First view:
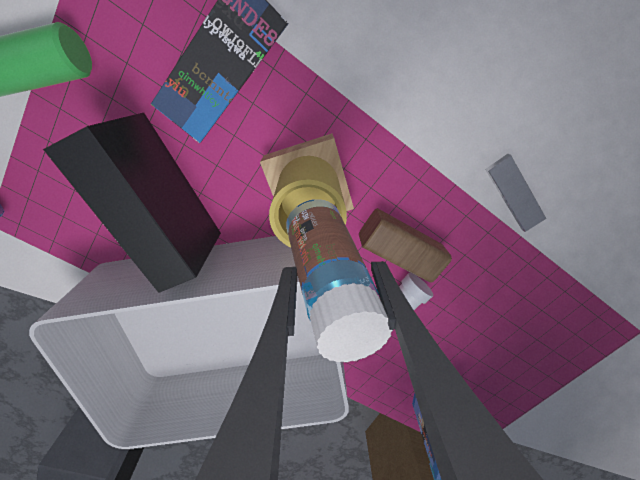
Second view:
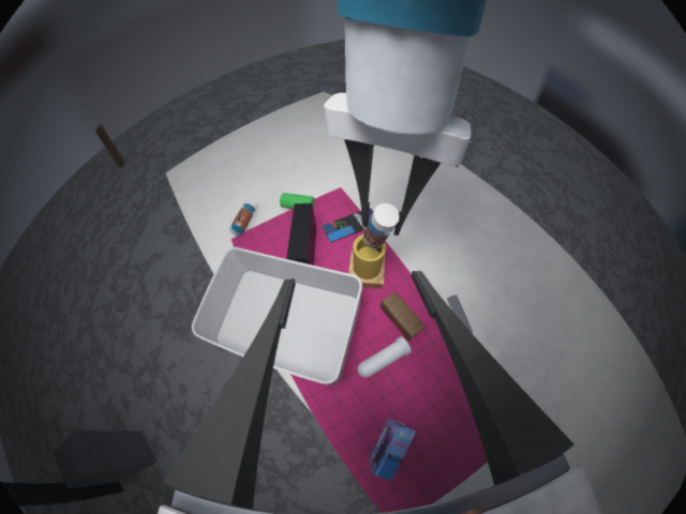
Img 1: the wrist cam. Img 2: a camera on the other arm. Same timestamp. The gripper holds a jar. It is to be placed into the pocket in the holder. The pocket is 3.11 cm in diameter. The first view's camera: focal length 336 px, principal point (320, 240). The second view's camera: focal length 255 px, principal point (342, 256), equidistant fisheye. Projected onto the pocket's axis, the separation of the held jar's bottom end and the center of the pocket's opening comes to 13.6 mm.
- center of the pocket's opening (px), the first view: (308, 217)
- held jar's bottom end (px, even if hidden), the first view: (313, 221)
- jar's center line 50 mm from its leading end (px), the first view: (340, 296)
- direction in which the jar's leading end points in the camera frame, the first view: [-0.21, -0.59, 0.78]
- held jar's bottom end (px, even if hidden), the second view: (373, 239)
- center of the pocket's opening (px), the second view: (369, 246)
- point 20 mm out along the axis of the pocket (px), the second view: (370, 237)
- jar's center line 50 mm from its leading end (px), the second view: (382, 222)
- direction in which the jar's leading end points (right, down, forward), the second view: [-0.08, 0.27, 0.96]
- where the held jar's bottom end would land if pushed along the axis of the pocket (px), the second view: (372, 245)
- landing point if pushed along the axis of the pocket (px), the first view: (312, 210)
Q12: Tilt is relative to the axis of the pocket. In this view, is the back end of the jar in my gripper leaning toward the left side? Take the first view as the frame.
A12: No
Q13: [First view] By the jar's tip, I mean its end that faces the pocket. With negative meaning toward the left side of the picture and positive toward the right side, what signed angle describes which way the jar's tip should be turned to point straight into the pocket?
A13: +11°
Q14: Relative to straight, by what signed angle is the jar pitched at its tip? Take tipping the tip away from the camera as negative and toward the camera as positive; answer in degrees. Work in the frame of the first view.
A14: +10°
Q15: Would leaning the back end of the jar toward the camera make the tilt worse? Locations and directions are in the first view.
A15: No
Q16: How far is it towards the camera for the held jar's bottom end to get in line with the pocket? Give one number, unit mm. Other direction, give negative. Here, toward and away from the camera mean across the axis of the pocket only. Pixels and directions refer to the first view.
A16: -4
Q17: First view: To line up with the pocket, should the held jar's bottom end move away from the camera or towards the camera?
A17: away
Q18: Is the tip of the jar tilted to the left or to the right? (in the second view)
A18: The tip is tilted to the left.
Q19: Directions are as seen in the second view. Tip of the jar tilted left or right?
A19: Left
